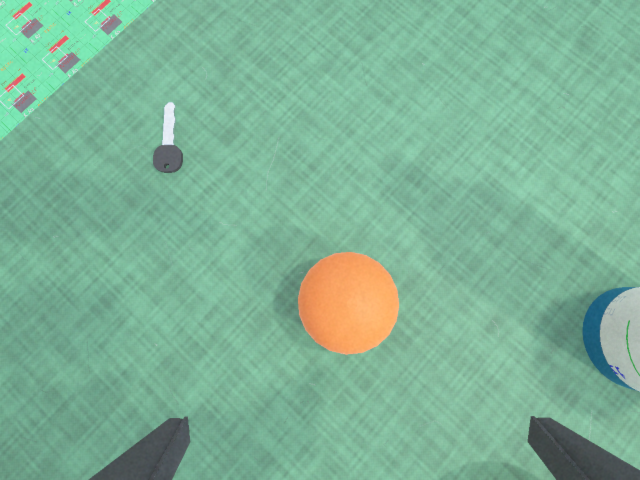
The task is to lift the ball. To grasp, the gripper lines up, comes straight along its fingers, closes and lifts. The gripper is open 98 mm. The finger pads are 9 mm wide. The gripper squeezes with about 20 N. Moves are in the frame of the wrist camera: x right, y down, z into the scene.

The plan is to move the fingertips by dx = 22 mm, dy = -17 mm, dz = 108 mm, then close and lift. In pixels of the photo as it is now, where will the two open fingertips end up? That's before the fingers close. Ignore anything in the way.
(294, 302) and (456, 301)

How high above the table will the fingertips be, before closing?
30 mm

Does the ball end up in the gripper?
Yes.

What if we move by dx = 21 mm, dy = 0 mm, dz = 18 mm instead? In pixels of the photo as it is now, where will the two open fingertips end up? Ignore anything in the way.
(269, 399) and (556, 399)

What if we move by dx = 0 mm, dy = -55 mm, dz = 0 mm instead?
(189, 239) and (528, 237)
